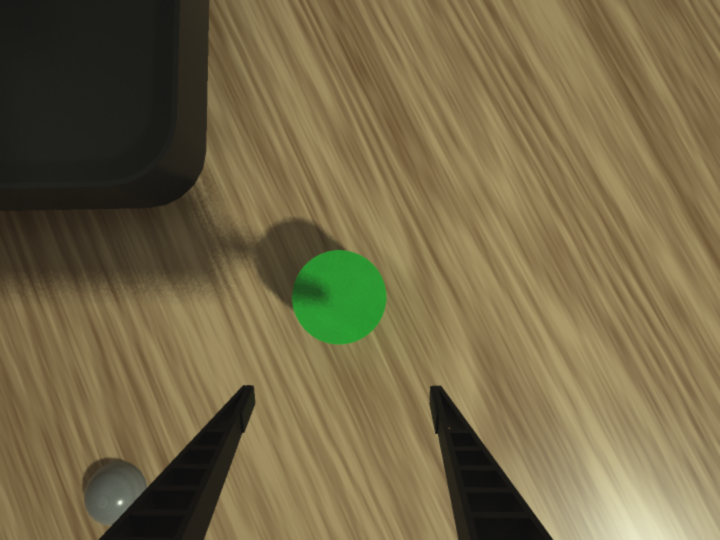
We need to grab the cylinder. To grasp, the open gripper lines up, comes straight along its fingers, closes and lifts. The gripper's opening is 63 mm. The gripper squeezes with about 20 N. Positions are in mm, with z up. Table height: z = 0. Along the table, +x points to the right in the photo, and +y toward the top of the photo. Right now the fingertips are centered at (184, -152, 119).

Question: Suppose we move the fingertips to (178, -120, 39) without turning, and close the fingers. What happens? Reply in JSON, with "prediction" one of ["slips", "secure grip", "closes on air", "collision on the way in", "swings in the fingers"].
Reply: {"prediction": "secure grip"}

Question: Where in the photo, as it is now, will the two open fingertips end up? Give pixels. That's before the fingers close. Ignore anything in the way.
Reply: (280, 310) and (399, 310)

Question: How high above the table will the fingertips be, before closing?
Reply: 39 mm

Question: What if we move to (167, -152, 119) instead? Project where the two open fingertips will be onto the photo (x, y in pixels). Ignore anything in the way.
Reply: (206, 394) and (380, 394)

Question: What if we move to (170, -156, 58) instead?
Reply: (253, 385) and (383, 385)

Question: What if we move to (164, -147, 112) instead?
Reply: (206, 377) and (373, 378)
